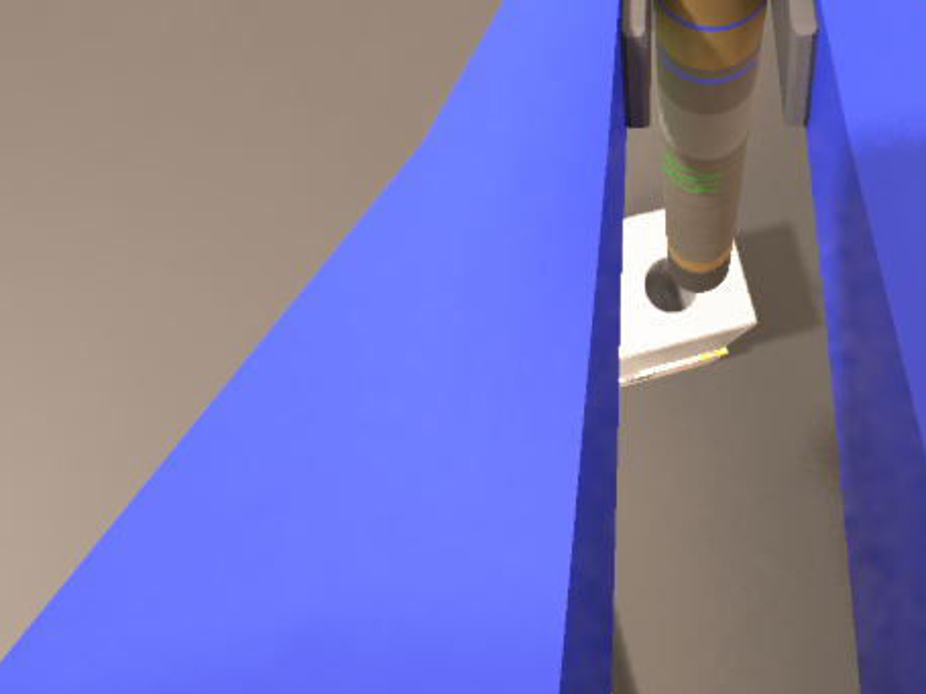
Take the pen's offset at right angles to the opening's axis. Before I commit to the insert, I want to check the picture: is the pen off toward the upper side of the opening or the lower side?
It's off toward the lower side in the picture.
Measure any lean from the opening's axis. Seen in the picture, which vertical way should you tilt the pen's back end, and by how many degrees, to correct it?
Down, 4°
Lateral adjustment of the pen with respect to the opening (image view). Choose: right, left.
Right
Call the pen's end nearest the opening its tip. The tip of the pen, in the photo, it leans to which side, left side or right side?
right
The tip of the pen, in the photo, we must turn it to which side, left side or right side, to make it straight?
left
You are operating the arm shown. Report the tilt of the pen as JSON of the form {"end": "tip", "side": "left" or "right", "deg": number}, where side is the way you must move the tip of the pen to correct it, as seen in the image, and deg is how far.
{"end": "tip", "side": "left", "deg": 8}
